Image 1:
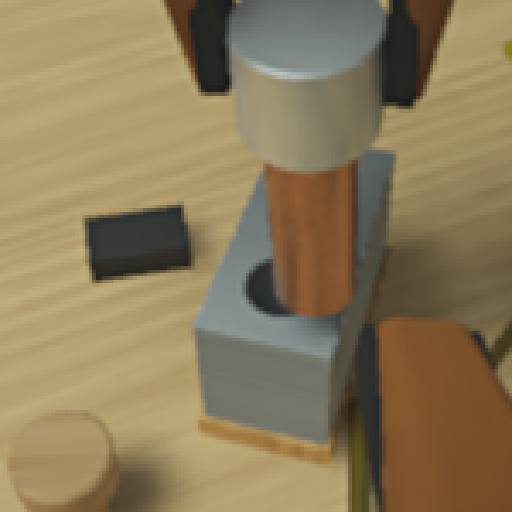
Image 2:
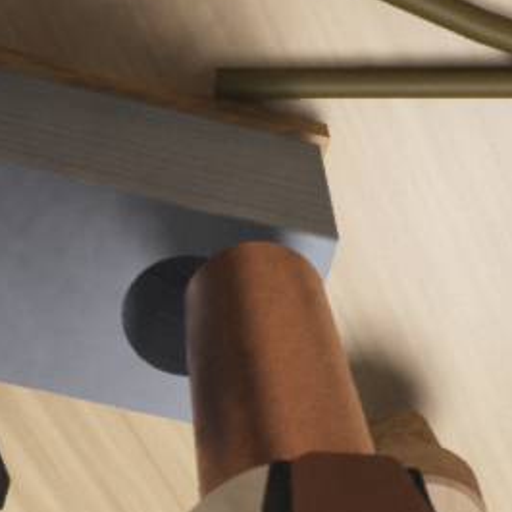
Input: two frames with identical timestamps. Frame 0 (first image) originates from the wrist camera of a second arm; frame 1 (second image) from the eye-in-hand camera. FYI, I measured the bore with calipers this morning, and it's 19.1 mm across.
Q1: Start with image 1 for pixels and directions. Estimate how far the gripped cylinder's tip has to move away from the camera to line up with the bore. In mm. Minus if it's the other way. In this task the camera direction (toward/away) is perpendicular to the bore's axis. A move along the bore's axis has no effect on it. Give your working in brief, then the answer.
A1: Image 1: tip at (315, 283), bore at (283, 286)
Image 2: tip at (254, 307), bore at (188, 317)
Let g be the gap along the axis, d the offset away from image 1's camera, and s the offset to the right in image 1
s ≈ 7.5 mm
In image 1 it looks 0.7 mm out along the axis: 0.64 g + 0.76 d - 0.02 s = 0.7
In image 2 it looks 8.4 mm across the axis (right is positive): -1.0 d - 0.09 s = 8.4
Solving: g = 12.1 mm, d = -9.1 mm
So: 9.1

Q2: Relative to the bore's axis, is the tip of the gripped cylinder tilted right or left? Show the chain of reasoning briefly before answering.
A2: Tip at (315, 283)
50 mm back along its center line: (309, 121)
If it were straight, that would be at (320, 108)
The difference has a component of 10.9 px left
At about 5.45 px/mm, that's 10.9 / 5.45 = 2.0 mm
Its back end leans asin(2.0 / 50) = 2° that way, so its tip points right
So: Right

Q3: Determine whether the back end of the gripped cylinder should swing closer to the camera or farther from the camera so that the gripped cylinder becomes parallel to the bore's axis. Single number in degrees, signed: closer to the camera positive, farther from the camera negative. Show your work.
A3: If it were straight, the gripped cylinder would be seen about 40° from end-on
It's seen about 36° from end-on
Its back end leans 40 - 36 = 4° closer to the camera, so its tip points farther from the camera
So: -4
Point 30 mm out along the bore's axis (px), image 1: (282, 197)
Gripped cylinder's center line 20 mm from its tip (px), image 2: (271, 391)
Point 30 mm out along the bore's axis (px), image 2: (181, 432)
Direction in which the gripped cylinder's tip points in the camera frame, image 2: [-0.03, -0.55, 0.84]
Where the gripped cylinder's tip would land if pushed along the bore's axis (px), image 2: (252, 267)
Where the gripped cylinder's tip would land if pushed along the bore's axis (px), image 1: (314, 316)
